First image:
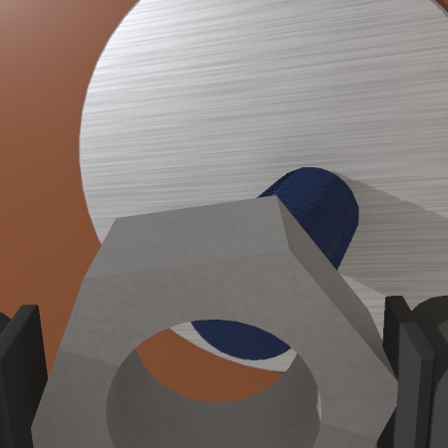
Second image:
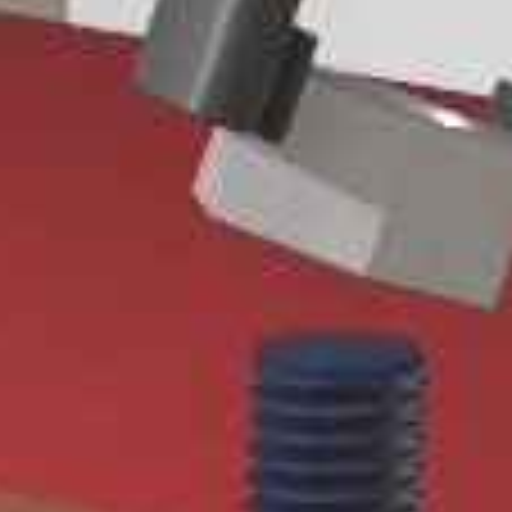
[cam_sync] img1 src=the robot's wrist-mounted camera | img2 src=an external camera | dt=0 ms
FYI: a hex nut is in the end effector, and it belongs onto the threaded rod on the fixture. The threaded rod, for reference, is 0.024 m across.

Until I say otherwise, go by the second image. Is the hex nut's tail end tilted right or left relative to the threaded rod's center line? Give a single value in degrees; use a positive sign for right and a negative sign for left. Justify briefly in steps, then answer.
Leading end at (340, 250)
20 mm back along its center line: (392, 102)
If it were straight, that would be at (345, 96)
The difference has a component of 47.3 px right
At about 7.83 px/mm, that's 47.3 / 7.83 = 6.0 mm
Its tail end leans asin(6.0 / 20) = 17° that way, so its leading end points left
So: 17
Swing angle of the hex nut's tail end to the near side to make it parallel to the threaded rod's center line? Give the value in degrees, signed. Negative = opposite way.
6
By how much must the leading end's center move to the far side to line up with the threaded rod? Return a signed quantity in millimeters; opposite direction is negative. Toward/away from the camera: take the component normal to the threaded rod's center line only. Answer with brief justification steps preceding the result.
The second image: leading end at (340, 250), threaded rod at (338, 347)
The first image: leading end at (217, 329), threaded rod at (243, 298)
Let g be the gap along the axis, d the offset away from the second image's camera, and s the offset to the right in the second image
s ≈ -0.1 mm
In the second image it looks 12.6 mm out along the axis: 0.97 g + 0.23 d = 12.6
In the first image it looks 5.9 mm out along the axis: 0.47 g - 0.88 d - 0.09 s = 5.9
Solving: g = 12.9 mm, d = 0.2 mm
So: -0.2
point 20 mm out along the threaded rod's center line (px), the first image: (200, 352)
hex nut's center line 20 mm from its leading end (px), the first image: (214, 413)
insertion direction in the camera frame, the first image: [0.30, -0.24, 0.92]
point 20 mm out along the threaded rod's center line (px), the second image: (343, 196)
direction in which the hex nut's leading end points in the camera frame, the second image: [-0.32, 0.92, 0.22]
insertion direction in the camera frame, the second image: [-0.01, 0.95, 0.31]
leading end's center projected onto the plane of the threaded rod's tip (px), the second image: (337, 347)
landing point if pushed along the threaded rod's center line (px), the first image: (243, 296)
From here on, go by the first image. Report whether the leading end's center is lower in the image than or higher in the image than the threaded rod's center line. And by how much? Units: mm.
higher, 0.3 mm
